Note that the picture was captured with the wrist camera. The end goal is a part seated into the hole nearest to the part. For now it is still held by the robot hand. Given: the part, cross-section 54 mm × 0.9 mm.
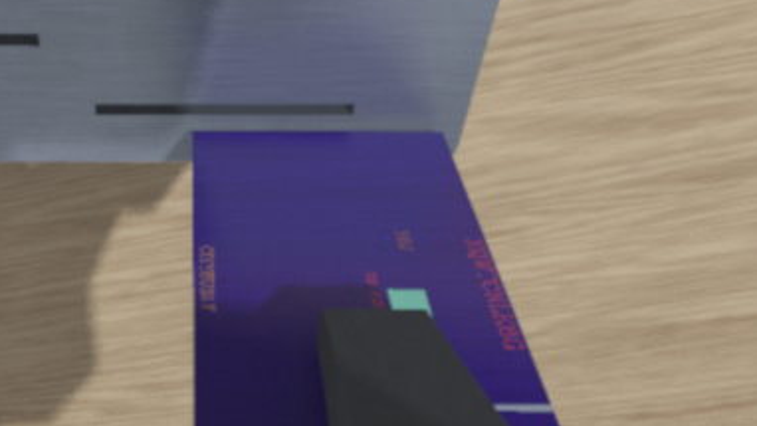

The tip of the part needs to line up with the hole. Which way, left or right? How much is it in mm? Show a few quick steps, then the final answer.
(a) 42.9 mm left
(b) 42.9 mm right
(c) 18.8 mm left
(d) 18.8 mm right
Tip at [317, 132], hole at [224, 109]
Gap along the axis ≈ 2.6 mm
Pushed straight in, it lands at [315, 126]
Its miss has a component of 88.0 px right
Scale that way ≈ 4.67 px/mm
Offset = 88.0 / 4.67 = 18.8 mm
=> c

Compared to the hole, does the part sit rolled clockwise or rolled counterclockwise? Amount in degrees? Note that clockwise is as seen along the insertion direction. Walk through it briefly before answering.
Across its tip, its midline runs from [198, 131] to [435, 132]
Matched to the hole, that would run from [198, 131] to [435, 132]
So it's rolled about 0°
=> 0 deg

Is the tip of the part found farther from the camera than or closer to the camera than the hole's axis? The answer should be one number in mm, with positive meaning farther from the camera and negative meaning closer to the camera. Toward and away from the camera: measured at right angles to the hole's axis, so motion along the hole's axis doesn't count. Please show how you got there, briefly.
Tip at [317, 132], hole at [224, 109]
Gap along the axis ≈ 2.6 mm
Pushed straight in, it lands at [315, 126]
Its miss has a component of 33.5 px farther from the camera
Scale that way ≈ 4.13 px/mm
Offset = 33.5 / 4.13 = 8.1 mm
=> 8.1

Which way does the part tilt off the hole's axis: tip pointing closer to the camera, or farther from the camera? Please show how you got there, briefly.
Tip at [317, 132]
50 mm back along its center line: [349, 292]
If it were straight, that would be at [351, 284]
The difference has a component of 7.9 px farther from the camera
At about 4.3 px/mm, that's 7.9 / 4.3 = 1.8 mm
Its tail end leans asin(1.8 / 50) = 2° that way, so its tip points closer to the camera
=> closer
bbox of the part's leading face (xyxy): [198, 130, 436, 134]
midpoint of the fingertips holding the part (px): [364, 339]
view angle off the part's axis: 33 deg
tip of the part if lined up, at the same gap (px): [224, 115]
